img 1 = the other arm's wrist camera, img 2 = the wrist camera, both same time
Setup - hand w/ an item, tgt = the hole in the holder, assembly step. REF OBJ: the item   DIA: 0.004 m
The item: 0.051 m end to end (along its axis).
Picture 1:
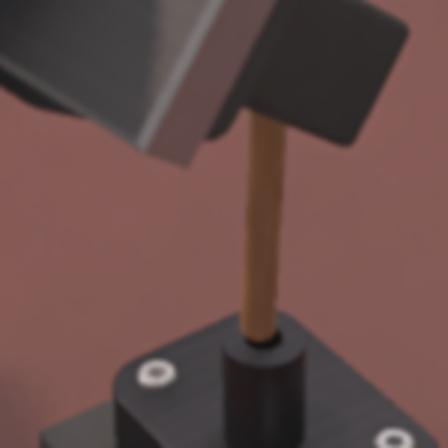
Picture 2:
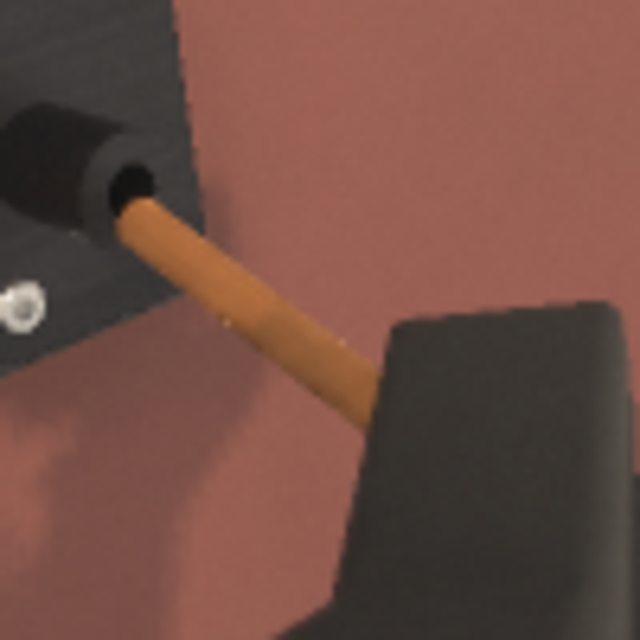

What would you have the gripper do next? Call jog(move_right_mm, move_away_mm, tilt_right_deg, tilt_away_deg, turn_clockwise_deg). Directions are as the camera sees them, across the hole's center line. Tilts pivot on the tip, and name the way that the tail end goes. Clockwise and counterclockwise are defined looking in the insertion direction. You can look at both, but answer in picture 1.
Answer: jog(0.7, 2.0, -2, 12, 0)
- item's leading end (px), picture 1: (257, 326)
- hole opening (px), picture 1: (263, 338)
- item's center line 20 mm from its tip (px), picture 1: (264, 200)
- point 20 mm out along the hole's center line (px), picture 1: (263, 190)
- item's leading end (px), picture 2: (139, 222)
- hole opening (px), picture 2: (131, 191)
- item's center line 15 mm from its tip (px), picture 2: (249, 308)
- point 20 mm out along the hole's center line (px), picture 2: (292, 247)
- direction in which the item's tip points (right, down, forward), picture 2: [-0.71, -0.41, 0.57]
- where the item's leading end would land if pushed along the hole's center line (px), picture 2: (115, 213)
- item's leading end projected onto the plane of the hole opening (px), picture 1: (257, 349)
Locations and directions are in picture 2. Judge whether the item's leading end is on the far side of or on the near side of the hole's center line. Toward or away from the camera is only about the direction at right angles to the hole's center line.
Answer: near side
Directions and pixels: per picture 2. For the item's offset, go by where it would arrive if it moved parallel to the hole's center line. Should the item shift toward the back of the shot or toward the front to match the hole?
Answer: Toward the back
